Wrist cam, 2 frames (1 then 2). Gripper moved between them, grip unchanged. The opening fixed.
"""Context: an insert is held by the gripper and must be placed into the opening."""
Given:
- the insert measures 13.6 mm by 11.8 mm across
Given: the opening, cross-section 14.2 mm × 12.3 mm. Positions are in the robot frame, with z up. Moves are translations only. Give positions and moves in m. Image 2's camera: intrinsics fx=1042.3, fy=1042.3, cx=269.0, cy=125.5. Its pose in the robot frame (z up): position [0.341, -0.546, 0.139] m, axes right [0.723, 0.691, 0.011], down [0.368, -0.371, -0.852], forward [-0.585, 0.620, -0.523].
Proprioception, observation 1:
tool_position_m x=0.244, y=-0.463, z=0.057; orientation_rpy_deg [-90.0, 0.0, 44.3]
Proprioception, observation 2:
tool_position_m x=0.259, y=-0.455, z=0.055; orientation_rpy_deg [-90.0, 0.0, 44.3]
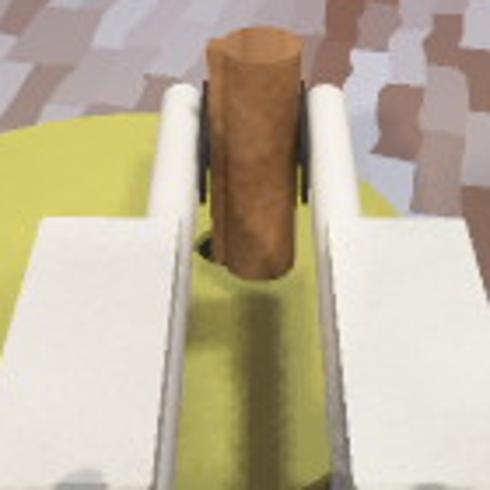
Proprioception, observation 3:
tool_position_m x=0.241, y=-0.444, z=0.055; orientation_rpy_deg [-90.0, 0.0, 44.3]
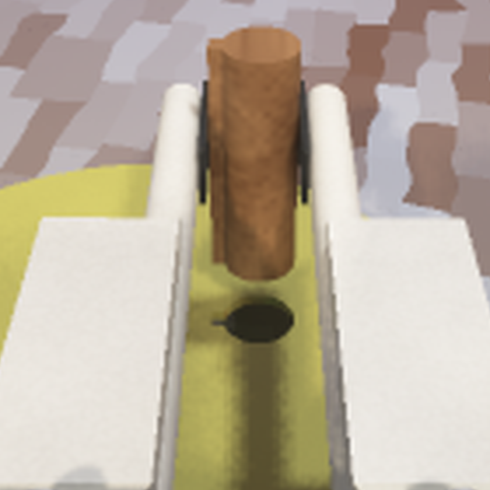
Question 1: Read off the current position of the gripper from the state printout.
x=0.241, y=-0.444, z=0.055

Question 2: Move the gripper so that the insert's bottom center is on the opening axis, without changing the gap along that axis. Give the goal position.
x=0.241, y=-0.444, z=0.055

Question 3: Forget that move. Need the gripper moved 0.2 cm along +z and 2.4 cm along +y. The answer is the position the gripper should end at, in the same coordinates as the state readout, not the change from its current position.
x=0.241, y=-0.420, z=0.057

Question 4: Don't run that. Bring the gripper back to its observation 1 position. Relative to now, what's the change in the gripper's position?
x=0.003, y=-0.019, z=0.002
